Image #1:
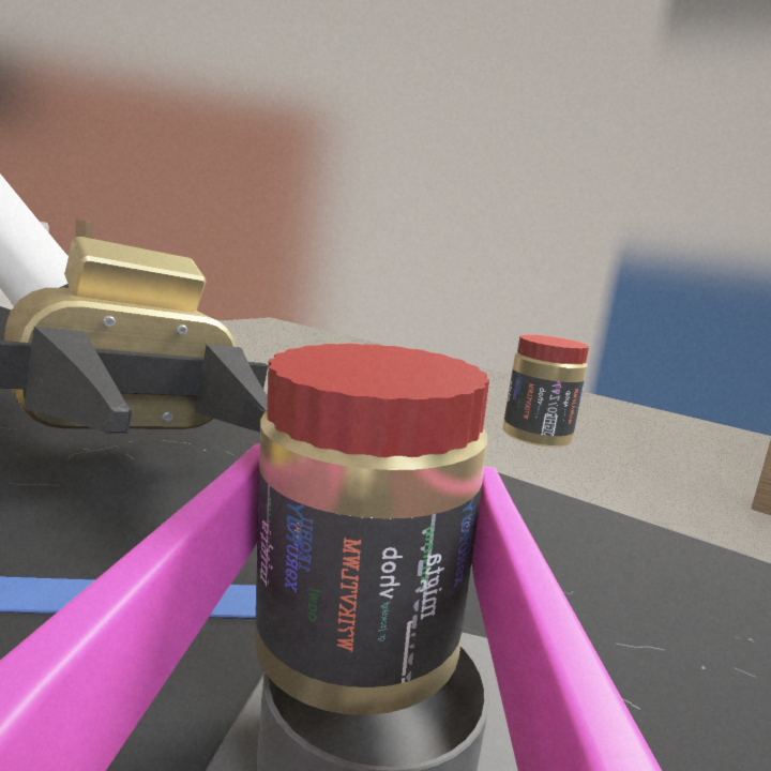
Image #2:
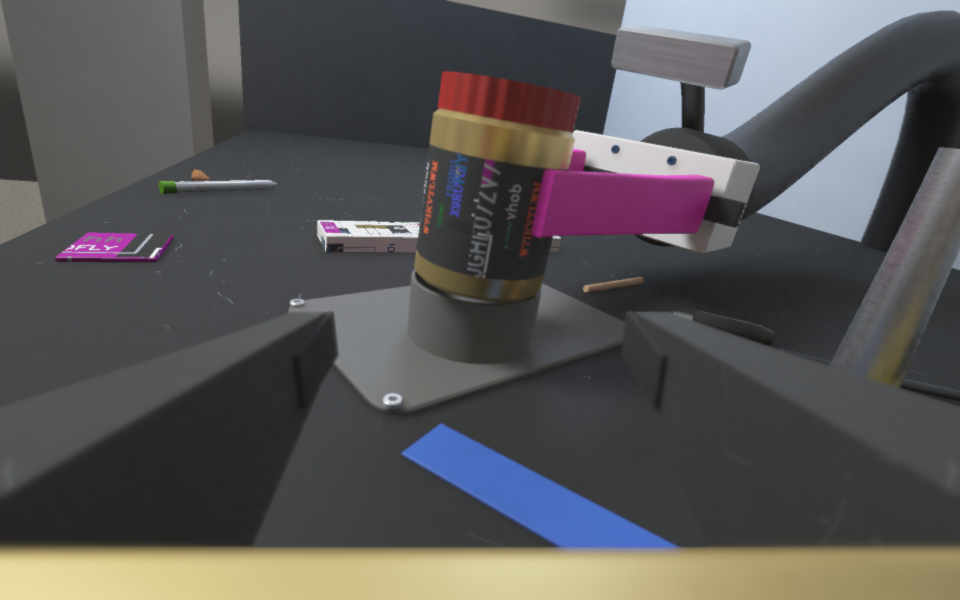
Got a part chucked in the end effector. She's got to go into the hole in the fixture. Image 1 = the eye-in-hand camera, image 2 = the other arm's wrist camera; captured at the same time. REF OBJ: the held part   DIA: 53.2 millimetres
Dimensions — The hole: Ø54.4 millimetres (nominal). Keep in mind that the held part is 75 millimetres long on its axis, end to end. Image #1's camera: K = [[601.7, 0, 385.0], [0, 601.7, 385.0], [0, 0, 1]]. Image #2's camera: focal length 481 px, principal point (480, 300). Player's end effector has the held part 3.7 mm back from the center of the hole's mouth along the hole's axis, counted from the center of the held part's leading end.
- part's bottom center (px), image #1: (357, 640)
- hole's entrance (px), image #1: (377, 674)
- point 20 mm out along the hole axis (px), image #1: (386, 605)
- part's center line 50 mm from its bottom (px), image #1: (371, 465)
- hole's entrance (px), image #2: (477, 279)
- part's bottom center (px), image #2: (477, 278)
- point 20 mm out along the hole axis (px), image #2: (482, 235)
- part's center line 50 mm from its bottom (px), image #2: (499, 155)
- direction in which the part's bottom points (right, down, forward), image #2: [-0.17, 0.92, 0.36]
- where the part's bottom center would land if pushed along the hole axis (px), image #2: (476, 286)
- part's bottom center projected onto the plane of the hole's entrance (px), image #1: (356, 653)
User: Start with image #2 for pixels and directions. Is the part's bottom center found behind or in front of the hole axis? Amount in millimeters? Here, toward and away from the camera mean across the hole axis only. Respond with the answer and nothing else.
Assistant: in front, 9.2 mm
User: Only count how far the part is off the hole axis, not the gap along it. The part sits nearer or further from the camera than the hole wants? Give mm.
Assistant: Nearer, 9.2 mm.
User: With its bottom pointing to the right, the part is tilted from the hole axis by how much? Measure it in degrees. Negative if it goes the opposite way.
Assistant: -2
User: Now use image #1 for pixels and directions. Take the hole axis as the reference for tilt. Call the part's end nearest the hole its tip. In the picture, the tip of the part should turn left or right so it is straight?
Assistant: left
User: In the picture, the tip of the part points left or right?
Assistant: right
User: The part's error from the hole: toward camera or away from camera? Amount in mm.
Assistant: Away from camera, 6.9 mm.
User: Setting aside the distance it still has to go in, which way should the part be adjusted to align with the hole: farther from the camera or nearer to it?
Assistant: Nearer
